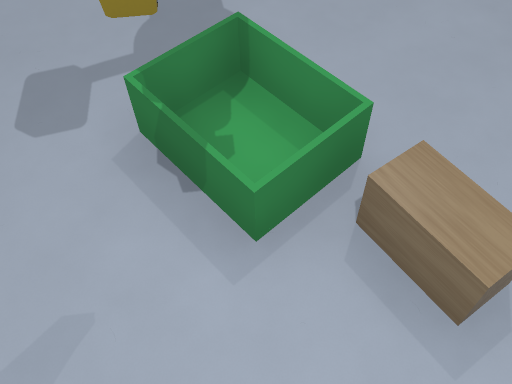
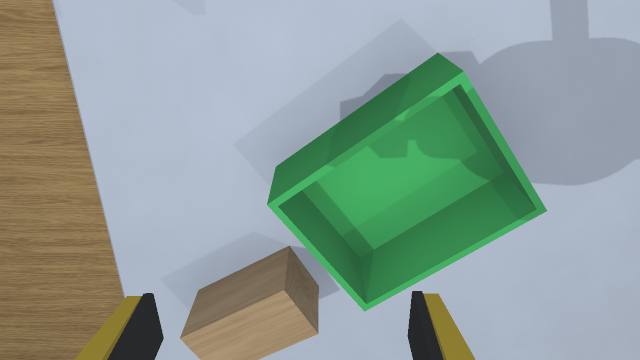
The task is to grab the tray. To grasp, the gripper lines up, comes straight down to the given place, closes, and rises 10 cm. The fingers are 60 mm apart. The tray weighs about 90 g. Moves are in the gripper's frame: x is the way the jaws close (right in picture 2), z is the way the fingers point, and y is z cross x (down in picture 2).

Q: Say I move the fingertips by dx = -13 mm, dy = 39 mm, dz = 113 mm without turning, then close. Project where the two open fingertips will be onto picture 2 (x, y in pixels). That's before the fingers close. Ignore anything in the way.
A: [222, 216] and [339, 214]

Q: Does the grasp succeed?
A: No
